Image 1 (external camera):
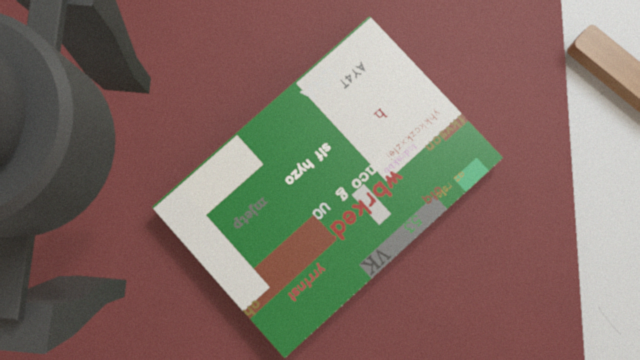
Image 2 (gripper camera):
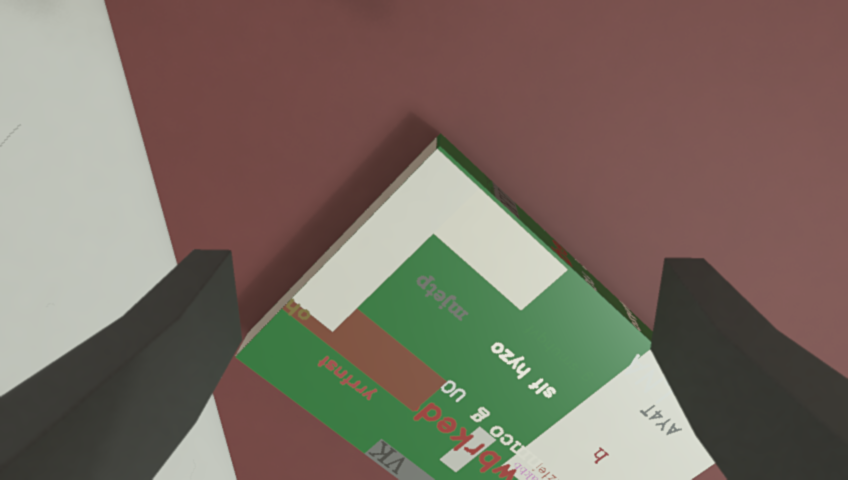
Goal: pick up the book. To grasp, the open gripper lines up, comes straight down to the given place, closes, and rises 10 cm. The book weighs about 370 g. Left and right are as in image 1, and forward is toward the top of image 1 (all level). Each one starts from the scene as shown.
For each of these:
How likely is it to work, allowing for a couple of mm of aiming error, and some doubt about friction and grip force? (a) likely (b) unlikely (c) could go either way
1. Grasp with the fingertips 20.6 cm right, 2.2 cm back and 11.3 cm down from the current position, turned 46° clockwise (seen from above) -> b
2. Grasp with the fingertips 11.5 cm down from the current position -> b
